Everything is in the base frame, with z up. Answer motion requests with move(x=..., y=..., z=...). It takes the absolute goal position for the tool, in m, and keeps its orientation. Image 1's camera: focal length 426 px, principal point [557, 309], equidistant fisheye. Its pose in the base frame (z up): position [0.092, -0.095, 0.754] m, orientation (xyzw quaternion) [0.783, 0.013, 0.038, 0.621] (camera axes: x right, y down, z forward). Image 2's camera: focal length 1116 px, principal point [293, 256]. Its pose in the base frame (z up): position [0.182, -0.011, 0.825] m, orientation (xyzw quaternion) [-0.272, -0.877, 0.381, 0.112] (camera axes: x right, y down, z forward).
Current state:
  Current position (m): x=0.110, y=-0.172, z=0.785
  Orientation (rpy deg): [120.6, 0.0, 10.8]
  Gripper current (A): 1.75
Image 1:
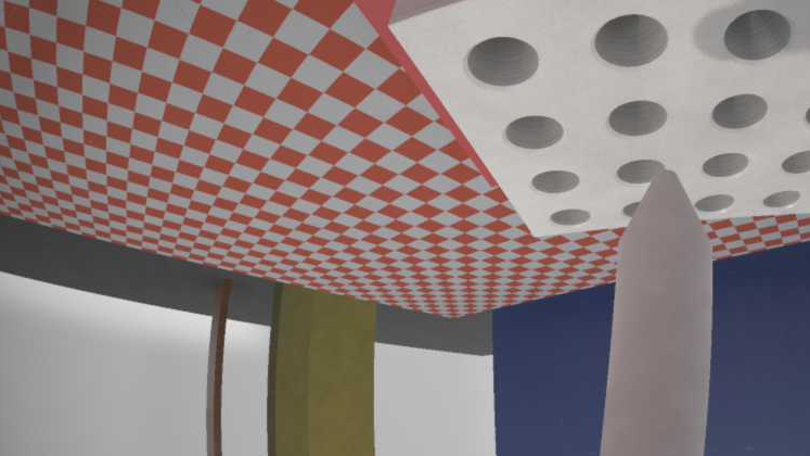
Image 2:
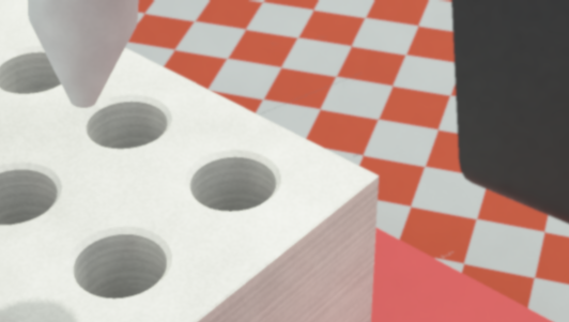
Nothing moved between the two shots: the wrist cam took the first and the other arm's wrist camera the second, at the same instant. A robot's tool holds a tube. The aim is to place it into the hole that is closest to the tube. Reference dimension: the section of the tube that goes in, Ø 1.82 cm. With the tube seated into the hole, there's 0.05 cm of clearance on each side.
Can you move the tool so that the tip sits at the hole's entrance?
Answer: move(x=0.108, y=-0.172, z=0.745)
